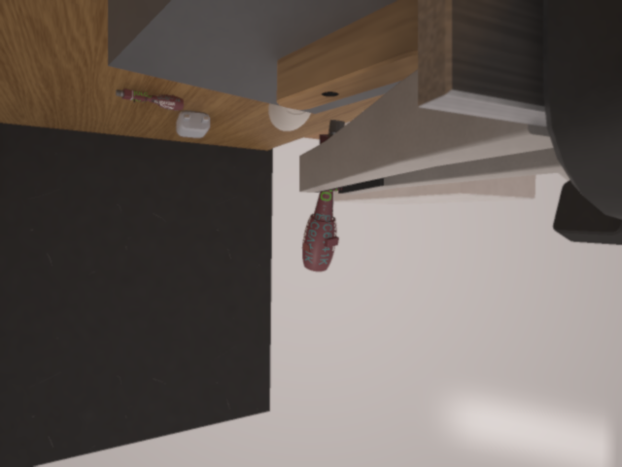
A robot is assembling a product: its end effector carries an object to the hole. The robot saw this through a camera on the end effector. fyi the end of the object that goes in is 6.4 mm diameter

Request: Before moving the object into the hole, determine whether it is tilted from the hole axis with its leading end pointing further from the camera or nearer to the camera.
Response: Nearer

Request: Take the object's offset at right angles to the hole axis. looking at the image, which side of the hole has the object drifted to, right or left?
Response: right

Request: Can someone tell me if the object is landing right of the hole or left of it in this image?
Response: It's landing right of it.

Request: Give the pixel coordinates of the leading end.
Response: [337, 120]

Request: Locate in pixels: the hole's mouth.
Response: [330, 94]

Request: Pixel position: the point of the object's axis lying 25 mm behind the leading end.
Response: [328, 178]

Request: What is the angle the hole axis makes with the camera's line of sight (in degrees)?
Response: 73.2°

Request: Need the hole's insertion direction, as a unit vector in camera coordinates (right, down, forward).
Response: [0.01, -1.00, -0.03]

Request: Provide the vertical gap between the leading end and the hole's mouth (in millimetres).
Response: 10.3 mm

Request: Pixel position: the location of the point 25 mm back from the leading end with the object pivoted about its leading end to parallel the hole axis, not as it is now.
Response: [336, 181]

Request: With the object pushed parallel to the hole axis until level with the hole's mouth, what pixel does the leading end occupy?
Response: [338, 95]
